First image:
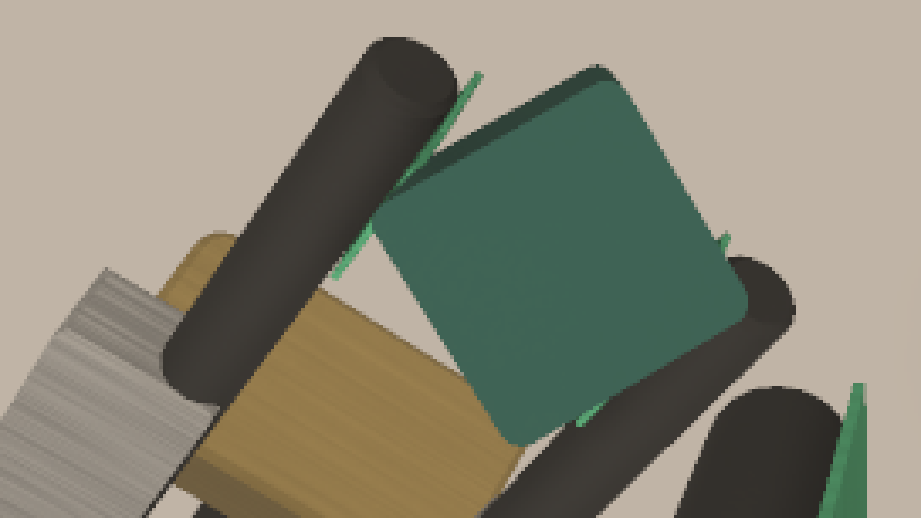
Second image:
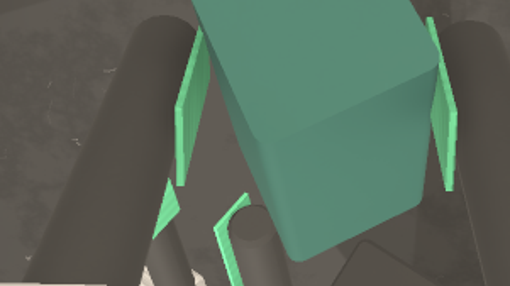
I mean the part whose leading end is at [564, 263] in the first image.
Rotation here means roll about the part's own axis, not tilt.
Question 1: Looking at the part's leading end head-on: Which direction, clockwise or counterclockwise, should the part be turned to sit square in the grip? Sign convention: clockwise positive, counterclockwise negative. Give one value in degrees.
-26
